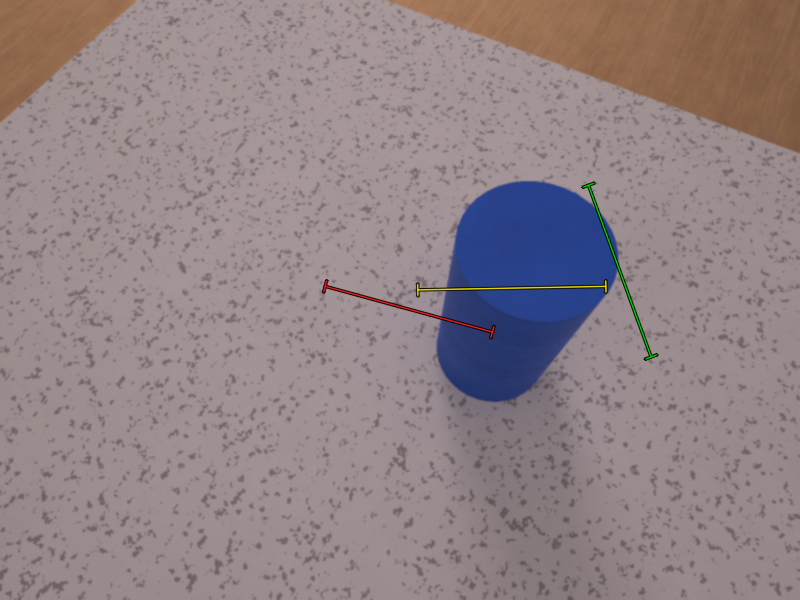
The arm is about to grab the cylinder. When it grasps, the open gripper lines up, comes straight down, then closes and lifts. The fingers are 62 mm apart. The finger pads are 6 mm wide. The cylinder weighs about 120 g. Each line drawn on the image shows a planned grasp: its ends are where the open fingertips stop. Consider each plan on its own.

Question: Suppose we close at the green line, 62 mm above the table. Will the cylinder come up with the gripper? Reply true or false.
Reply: false

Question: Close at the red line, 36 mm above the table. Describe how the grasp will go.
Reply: A finger hits the cylinder on the way in.
